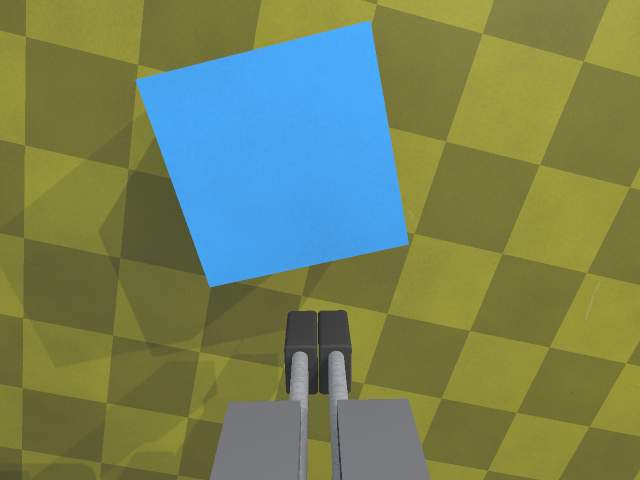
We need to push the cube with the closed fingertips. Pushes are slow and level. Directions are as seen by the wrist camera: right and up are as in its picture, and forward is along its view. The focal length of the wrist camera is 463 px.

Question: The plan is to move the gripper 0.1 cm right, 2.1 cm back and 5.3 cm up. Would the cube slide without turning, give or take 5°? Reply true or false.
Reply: false
